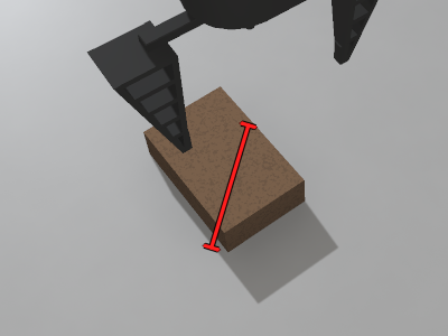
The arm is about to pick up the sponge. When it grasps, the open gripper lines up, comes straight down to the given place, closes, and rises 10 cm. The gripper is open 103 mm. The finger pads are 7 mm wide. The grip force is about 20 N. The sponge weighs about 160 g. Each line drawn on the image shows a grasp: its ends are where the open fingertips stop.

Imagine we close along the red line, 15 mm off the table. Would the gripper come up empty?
Yes
